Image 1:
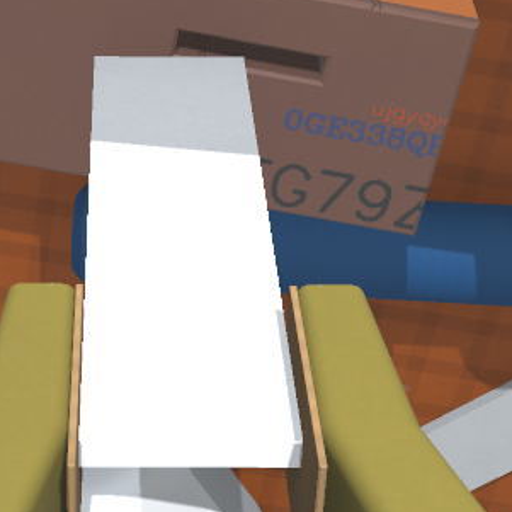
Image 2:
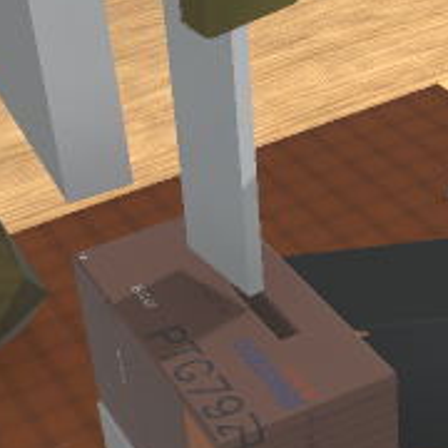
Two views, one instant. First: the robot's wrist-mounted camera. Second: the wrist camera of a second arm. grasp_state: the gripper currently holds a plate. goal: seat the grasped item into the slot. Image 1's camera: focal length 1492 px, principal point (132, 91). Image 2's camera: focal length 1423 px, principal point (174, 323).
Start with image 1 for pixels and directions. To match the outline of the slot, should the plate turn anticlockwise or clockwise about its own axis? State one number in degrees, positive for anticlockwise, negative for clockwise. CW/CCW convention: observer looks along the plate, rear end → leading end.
-9
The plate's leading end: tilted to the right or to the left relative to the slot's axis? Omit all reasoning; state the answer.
Left
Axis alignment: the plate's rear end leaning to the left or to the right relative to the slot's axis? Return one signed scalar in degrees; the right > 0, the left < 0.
4
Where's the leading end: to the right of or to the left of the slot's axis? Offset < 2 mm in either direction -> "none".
Left
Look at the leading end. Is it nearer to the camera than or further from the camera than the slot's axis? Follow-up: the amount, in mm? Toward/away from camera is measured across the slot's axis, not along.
Further, 0.3 mm
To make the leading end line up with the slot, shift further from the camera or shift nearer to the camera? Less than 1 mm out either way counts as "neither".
neither
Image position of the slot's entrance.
(250, 57)
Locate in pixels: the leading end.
(168, 66)
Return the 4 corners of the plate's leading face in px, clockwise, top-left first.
(94, 55), (243, 56), (242, 77), (94, 76)
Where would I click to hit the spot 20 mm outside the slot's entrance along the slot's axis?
(251, 138)
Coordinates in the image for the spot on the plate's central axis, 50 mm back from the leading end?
(183, 319)
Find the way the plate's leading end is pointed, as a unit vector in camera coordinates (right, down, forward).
[0.00, -0.47, 0.88]
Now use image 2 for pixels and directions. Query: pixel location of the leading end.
(225, 268)
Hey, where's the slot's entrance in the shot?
(262, 307)
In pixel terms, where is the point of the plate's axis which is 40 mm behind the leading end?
(207, 59)
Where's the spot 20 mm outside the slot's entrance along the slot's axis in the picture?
(251, 204)
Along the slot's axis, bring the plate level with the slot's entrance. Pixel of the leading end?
(226, 282)
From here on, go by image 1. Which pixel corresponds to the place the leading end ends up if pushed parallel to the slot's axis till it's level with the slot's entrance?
(169, 56)
